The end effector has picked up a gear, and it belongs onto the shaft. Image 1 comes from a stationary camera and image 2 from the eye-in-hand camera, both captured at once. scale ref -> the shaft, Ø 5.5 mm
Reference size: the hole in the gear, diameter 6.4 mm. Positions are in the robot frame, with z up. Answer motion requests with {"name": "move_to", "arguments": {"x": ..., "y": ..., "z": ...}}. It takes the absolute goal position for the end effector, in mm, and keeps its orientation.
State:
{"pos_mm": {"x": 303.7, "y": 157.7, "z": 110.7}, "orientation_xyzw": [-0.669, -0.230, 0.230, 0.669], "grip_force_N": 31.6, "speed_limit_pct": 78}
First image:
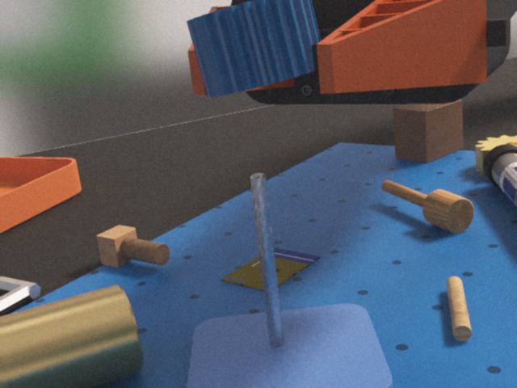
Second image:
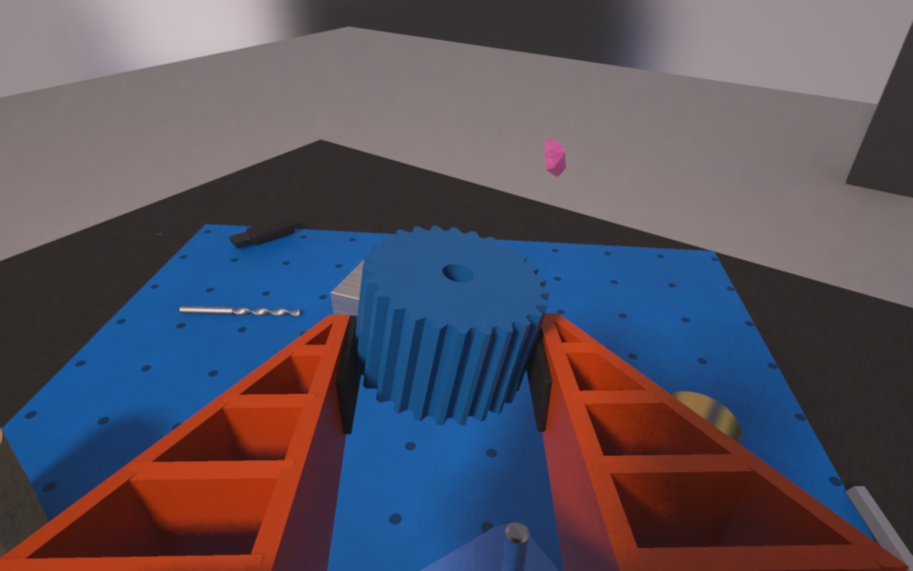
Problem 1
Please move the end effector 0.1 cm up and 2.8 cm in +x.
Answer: {"name": "move_to", "arguments": {"x": 331.7, "y": 157.7, "z": 111.7}}
